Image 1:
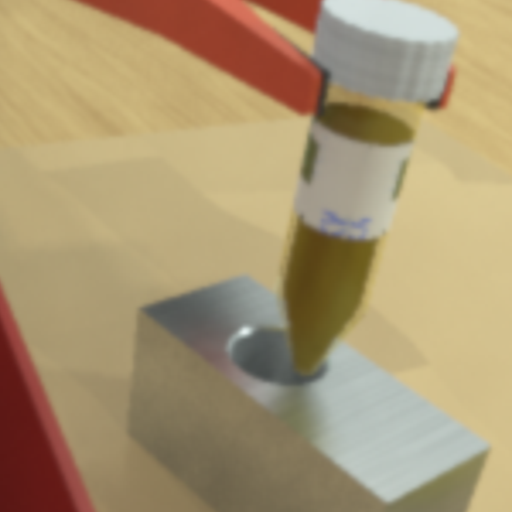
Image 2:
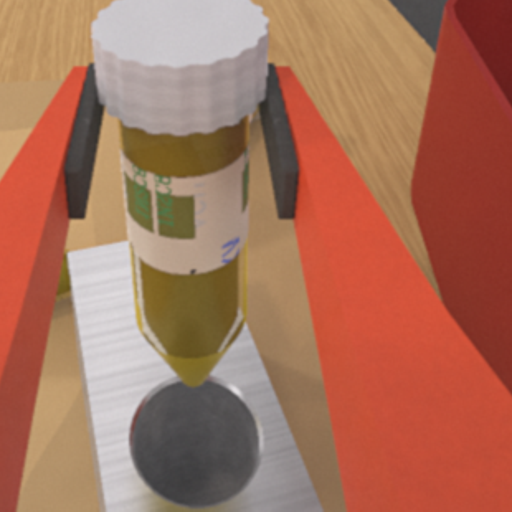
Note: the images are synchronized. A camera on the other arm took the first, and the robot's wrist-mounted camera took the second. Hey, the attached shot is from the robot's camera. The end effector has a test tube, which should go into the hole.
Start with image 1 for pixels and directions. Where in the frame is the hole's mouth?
(279,354)
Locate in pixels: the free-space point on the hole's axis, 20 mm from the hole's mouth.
(293,285)
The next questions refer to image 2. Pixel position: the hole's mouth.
(196,435)
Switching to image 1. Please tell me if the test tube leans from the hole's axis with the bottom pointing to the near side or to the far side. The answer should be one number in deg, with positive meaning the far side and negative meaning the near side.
-1
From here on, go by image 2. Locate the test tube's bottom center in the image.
(193,374)
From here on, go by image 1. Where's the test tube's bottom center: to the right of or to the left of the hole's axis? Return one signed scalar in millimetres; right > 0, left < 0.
+6.5
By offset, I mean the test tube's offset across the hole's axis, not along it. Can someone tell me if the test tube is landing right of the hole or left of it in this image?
It's landing right of it.
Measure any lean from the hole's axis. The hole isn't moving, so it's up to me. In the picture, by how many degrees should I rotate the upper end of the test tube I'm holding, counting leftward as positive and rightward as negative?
2°
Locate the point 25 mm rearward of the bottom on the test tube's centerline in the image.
(326,278)
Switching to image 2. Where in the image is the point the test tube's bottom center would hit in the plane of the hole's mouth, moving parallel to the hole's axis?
(193,384)
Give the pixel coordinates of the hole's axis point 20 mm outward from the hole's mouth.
(197,367)
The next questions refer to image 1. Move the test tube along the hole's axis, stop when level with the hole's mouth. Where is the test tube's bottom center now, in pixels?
(301,378)
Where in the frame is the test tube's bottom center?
(303,368)
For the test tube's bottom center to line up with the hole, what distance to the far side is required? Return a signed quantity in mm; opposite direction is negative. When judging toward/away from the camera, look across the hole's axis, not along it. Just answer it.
+8.6
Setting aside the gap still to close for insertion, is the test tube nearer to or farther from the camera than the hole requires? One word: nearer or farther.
nearer
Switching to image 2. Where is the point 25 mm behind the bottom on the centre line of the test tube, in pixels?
(190,289)
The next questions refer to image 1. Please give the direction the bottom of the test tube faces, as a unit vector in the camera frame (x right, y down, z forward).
[-0.19, 0.76, 0.62]
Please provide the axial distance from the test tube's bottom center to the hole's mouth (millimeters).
3.0
